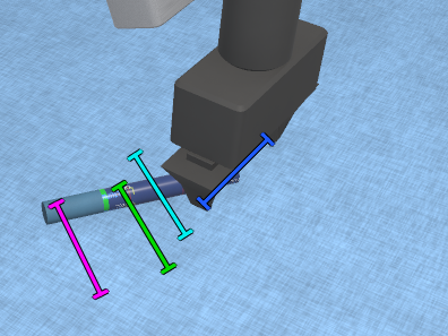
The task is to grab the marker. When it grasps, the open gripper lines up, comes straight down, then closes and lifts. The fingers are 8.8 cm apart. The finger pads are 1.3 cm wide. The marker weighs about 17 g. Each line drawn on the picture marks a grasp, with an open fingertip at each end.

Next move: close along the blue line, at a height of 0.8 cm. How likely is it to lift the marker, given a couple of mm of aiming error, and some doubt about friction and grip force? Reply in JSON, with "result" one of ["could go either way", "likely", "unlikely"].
{"result": "unlikely"}
